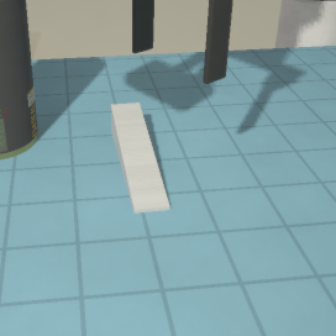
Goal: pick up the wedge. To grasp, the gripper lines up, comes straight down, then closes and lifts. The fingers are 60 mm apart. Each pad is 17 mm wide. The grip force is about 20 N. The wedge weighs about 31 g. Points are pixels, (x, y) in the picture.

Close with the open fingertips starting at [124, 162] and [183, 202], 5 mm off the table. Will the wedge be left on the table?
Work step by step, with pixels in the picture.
Way in: a finger hits the wedge at [129, 146].
Answer: Yes
